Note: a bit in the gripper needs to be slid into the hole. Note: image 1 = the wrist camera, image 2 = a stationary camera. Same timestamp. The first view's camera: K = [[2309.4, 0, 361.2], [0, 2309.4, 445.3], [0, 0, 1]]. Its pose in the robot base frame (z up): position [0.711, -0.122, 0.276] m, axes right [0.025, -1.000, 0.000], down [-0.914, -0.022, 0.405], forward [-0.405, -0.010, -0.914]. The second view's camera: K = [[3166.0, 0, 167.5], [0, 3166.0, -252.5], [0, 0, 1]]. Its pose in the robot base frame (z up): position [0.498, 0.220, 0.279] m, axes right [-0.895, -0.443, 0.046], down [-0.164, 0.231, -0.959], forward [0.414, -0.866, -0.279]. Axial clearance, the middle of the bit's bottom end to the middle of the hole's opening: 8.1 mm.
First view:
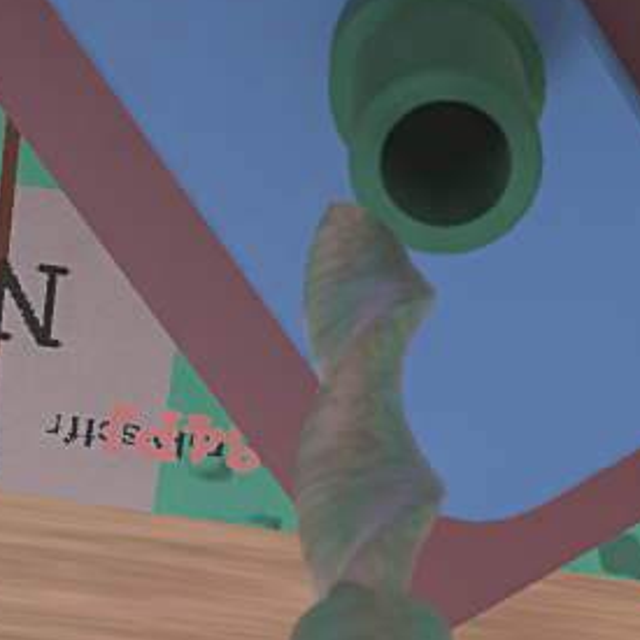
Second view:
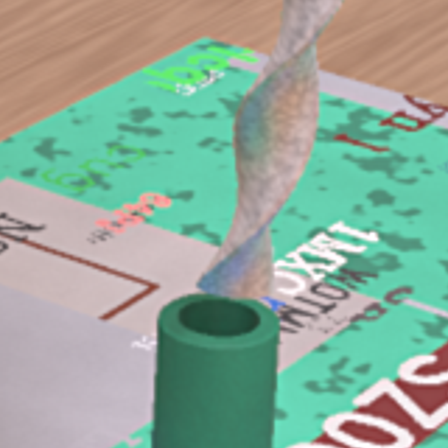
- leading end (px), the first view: (370, 247)
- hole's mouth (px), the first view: (445, 164)
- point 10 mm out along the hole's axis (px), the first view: (449, 201)
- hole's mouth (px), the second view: (219, 317)
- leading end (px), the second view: (234, 288)
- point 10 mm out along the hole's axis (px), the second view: (223, 249)
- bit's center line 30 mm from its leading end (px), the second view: (285, 85)
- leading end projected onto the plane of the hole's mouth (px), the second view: (231, 345)
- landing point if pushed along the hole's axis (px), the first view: (369, 216)

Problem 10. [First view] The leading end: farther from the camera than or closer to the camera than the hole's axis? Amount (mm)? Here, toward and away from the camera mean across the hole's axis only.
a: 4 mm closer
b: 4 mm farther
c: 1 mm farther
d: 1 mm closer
b

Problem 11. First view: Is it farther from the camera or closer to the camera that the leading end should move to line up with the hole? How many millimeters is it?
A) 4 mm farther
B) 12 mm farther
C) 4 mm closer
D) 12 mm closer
C

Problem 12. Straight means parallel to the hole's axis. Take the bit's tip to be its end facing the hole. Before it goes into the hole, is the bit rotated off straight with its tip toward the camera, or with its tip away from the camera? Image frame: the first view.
It's rotated with its tip toward the camera.

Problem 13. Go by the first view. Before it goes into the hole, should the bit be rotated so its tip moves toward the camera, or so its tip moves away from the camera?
It should be rotated so its tip moves away from the camera.

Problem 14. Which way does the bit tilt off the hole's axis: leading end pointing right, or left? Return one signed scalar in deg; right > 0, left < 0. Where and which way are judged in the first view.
1
